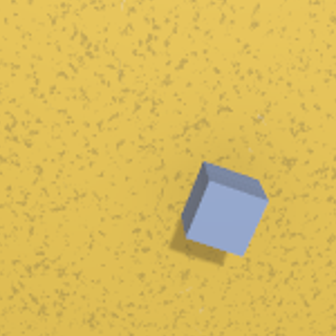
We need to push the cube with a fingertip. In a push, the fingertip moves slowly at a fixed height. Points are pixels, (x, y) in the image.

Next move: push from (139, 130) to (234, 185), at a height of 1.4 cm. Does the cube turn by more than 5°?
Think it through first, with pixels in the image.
In the image, it goes mostly right.
The center of mass is at (223, 208).
The push's line passes above the center of mass.
Pushing right, above the center of mass, turns it clockwise.
Answer: Yes.
